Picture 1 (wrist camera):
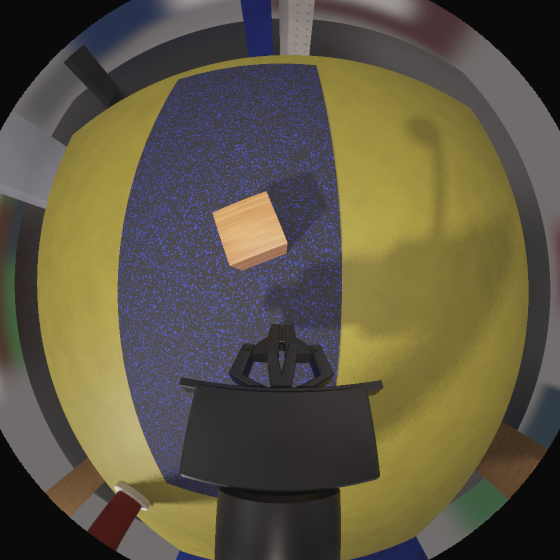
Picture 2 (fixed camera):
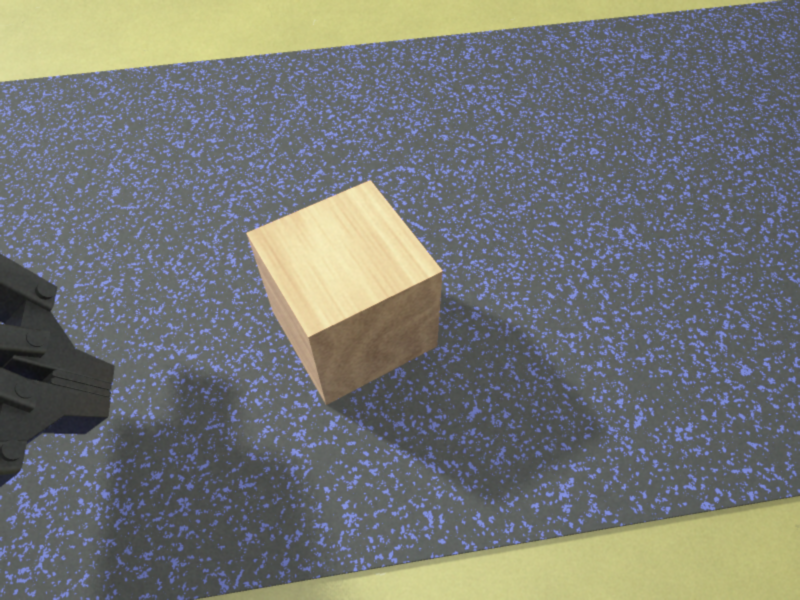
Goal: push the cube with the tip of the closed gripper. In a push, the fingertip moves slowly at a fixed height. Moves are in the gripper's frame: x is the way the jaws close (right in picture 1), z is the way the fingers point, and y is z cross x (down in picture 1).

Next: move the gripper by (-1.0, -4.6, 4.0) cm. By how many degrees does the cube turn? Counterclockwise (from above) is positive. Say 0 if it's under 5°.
8
